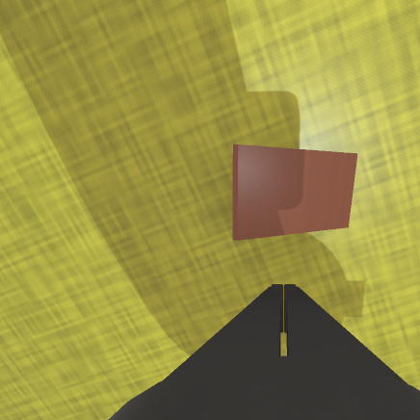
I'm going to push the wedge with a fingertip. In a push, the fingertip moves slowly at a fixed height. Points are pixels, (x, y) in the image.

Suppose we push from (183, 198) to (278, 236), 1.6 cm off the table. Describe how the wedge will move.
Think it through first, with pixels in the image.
In the image, it goes mostly right.
The center of mass is at (283, 190).
The push's line passes below the center of mass.
Pushing right, below the center of mass, turns it counterclockwise.
Answer: It slides, and turns counterclockwise by about 35° (seen from above).
